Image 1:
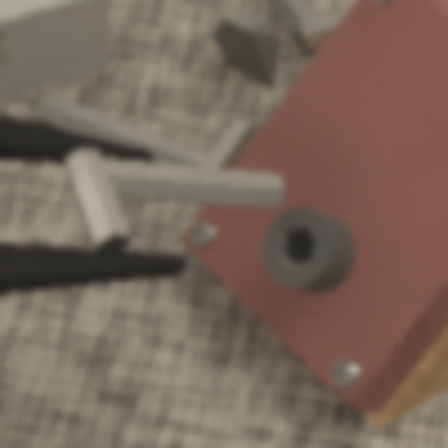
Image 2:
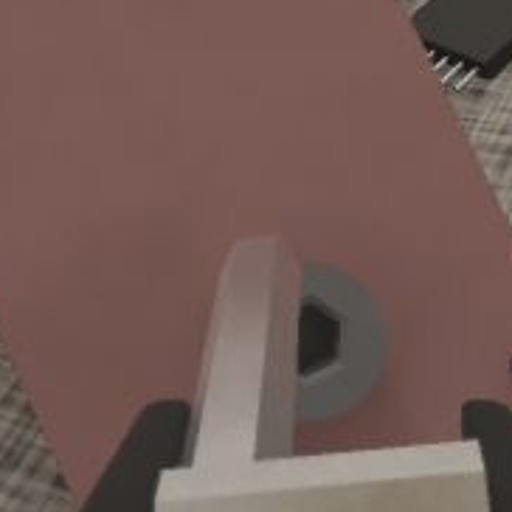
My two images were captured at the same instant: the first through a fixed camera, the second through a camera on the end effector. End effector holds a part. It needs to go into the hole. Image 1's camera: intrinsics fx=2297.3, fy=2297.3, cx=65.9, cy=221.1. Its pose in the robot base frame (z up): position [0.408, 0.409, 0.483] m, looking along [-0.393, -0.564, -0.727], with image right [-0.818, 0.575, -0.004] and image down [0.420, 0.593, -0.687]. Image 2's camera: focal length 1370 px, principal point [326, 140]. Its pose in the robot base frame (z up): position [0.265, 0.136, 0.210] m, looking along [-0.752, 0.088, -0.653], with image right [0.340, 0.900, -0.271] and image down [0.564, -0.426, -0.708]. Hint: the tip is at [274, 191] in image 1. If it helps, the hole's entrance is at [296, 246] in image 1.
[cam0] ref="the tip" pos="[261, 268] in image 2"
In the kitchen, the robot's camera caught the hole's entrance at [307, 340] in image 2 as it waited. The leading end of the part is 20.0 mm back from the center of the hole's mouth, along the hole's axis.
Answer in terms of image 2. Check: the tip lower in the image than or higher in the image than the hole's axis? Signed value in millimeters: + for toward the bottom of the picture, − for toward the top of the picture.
-8.8

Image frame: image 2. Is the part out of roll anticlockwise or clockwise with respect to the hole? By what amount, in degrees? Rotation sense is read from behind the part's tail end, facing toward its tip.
clockwise, 19 degrees

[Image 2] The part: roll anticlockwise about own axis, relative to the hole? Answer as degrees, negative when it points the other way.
-19

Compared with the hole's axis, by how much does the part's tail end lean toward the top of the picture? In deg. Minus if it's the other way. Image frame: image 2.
-20
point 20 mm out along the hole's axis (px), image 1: [252, 231]
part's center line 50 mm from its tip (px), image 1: [94, 177]
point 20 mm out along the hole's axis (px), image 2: [316, 351]
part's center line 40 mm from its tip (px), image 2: [237, 447]
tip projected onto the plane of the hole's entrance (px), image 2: [259, 267]
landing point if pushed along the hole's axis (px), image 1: [319, 207]

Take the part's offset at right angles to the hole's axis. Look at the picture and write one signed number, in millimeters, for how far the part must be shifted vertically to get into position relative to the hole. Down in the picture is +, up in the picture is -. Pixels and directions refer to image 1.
+10.3 mm

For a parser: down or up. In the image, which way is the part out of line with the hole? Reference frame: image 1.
up
